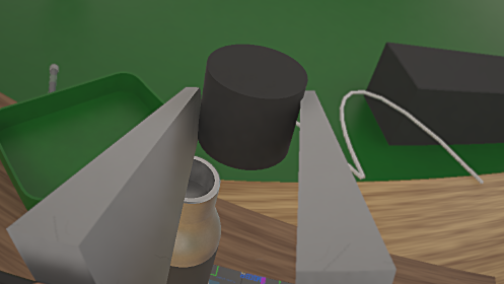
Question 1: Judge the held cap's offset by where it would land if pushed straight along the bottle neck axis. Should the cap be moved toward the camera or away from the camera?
away from the camera
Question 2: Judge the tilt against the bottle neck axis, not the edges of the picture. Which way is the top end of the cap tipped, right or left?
It's tipped left.
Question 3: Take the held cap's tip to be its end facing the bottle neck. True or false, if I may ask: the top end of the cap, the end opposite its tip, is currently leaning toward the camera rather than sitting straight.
False
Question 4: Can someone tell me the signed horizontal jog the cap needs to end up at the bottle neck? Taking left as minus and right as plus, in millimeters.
-12.8 mm
